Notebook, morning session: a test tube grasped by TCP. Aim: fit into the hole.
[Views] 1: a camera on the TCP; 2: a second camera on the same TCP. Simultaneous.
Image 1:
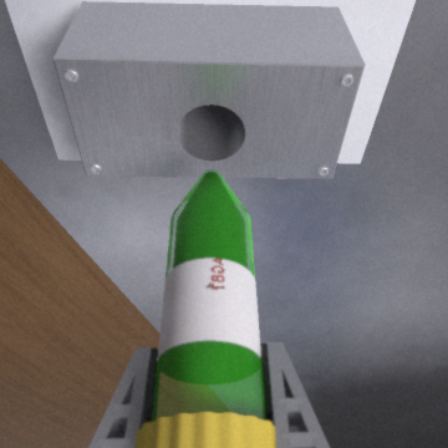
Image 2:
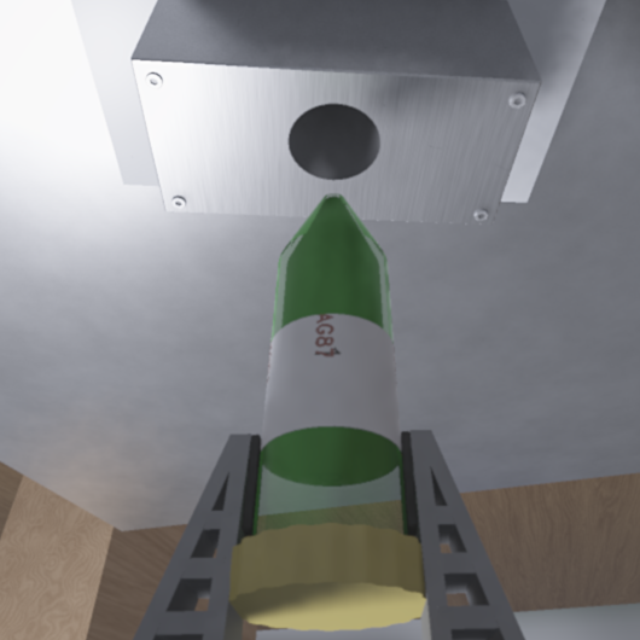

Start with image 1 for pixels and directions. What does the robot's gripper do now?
It's lined up and straight, so slide it straight in.
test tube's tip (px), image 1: (211, 176)
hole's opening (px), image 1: (211, 134)
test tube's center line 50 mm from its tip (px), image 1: (210, 291)
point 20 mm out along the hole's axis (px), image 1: (211, 166)
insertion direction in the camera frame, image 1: [-0.01, -0.75, 0.66]
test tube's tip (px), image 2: (333, 202)
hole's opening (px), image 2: (334, 144)
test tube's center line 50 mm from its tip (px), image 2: (332, 358)
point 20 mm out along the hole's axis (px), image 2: (333, 187)
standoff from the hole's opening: 25.7 mm
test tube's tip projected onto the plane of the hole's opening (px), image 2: (334, 144)
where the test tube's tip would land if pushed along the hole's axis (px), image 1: (211, 134)
